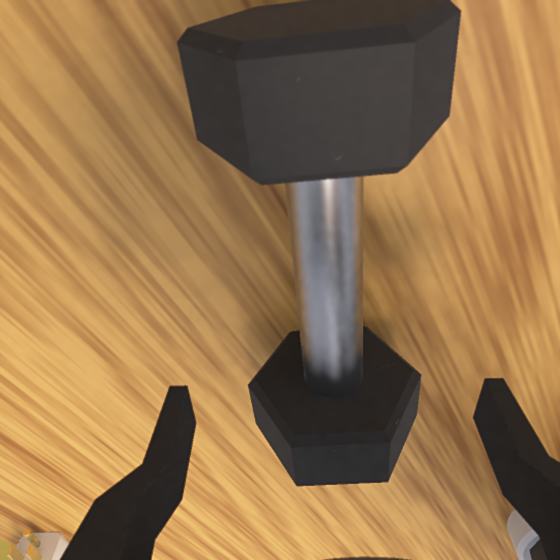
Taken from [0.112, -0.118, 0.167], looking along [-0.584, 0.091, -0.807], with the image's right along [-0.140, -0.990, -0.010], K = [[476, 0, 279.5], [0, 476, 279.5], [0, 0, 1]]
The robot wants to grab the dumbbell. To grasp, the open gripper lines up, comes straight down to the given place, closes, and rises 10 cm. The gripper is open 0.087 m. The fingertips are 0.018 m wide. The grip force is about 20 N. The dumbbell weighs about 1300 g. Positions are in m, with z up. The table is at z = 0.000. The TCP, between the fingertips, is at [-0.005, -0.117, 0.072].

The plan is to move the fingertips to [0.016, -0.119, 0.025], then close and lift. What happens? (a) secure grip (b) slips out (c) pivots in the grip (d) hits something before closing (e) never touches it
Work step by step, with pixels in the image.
Open fingertips: [203, 264] and [446, 256]
Their height above the table: 0.025 m
Way in: clear.
The fingers overlap it by 0.018 m from their tips.
Width at the pads: 0.024 m
Once gripped, the pads press on it head-on.
Weight: about 1300 g
Center of mass: [328, 277], 0.003 m horizontally from the middle of where it's gripped
The pads can hold that.
Answer: a

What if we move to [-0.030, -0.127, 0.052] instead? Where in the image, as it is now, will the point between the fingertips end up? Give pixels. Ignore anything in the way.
[361, 399]

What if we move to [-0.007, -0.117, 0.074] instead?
[334, 410]

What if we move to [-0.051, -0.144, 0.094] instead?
[436, 544]

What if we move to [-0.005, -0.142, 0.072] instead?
[418, 395]

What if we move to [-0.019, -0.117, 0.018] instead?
[325, 320]

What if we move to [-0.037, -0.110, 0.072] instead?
[319, 464]

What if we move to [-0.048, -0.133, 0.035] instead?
[373, 394]
